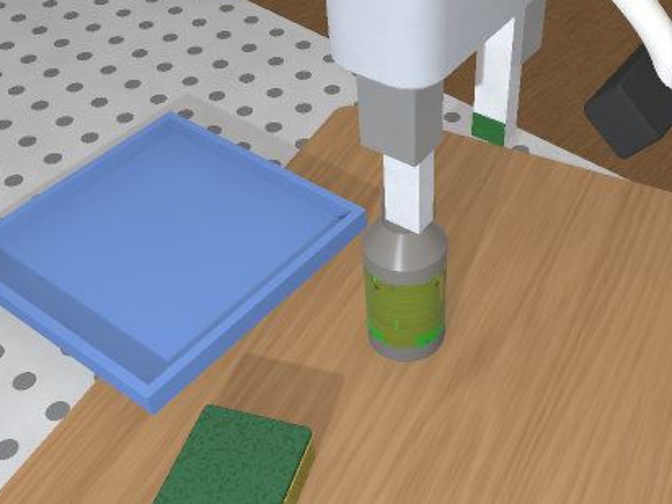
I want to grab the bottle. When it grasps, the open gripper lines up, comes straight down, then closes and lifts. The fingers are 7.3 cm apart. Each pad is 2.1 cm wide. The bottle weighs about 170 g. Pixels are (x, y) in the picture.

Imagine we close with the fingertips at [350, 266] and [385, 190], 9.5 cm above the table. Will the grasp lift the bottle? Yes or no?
No
